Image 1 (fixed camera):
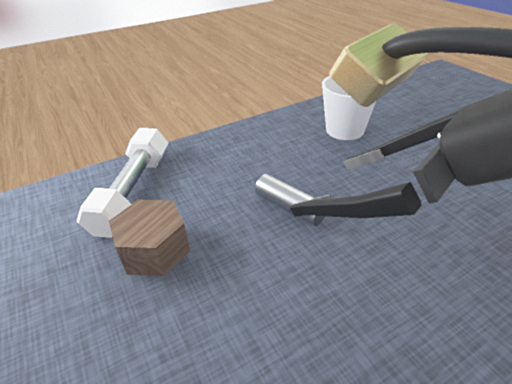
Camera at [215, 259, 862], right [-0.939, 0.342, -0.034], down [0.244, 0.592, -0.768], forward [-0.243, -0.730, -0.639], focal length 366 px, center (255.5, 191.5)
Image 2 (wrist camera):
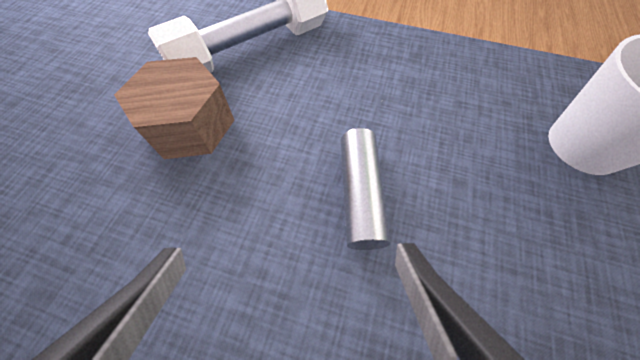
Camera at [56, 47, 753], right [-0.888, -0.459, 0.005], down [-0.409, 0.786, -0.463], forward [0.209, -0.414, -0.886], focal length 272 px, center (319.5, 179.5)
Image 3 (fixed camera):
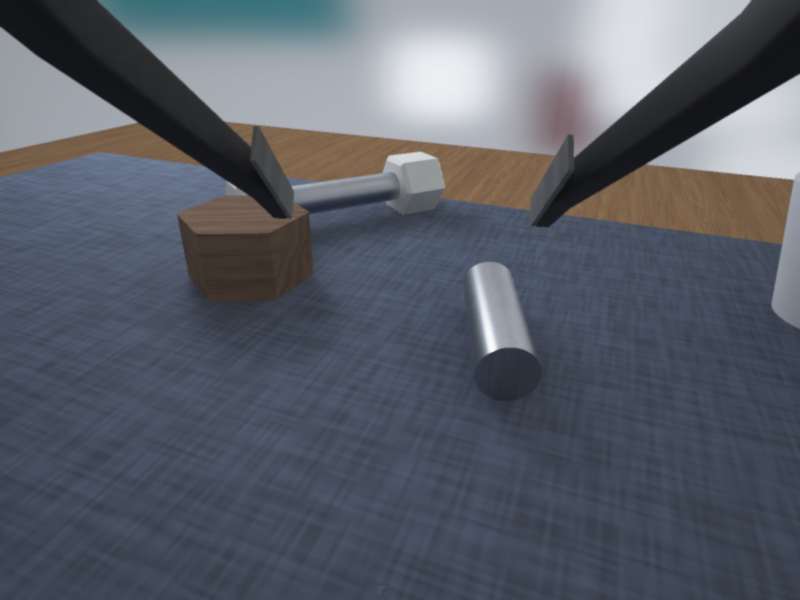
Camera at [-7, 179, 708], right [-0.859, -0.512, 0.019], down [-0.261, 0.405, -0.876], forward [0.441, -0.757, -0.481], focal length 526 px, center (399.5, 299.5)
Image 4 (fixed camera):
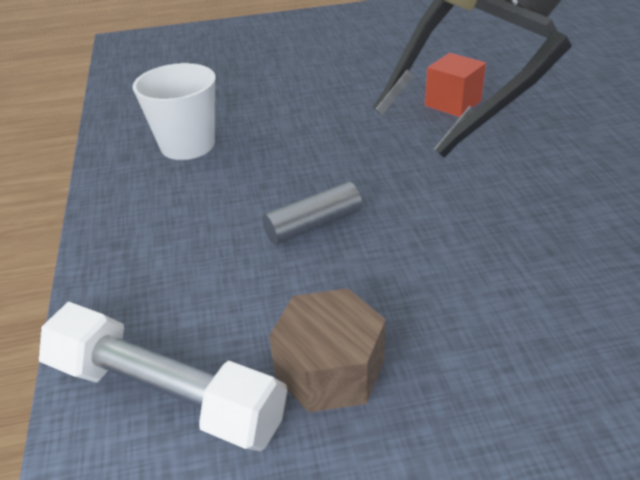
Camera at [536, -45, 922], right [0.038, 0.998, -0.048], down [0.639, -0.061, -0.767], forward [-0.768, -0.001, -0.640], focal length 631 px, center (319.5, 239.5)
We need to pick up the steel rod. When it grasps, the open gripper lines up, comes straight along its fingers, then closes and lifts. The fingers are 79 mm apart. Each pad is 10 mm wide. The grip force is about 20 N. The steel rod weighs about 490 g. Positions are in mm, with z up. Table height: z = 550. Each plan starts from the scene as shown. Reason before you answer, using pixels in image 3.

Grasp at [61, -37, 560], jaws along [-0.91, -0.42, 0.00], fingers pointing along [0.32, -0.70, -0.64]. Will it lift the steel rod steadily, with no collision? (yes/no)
Open fingertips: [419, 341] and [577, 352]
Their height above the table: 10 mm
Way in: clear.
The fingers overlap it by 35 mm from their tips.
Width at the pads: 30 mm
Once gripped, the pads press on it head-on.
Weight: about 490 g
Center of mass: [496, 323]
The pads can hold that.
Answer: yes

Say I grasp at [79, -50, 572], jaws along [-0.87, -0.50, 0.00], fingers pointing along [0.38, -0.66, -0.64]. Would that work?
Open fingertips: [402, 304] and [552, 308]
Their height above the table: 22 mm
Way in: clear.
The fingers overlap it by 17 mm from their tips.
Width at the pads: 28 mm
Once gripped, the pads press on it about 15° from head-on.
Weight: about 490 g
Center of mass: [496, 323]
The pads can hold that.
Answer: Yes

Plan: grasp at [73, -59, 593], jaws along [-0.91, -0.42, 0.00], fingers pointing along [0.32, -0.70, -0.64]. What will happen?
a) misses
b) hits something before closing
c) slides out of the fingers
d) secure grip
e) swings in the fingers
Open fingertips: [423, 261] and [578, 271]
Their height above the table: 43 mm
Way in: clear.
Between the pads: nothing. They close 13 mm to the side of it.
Answer: a
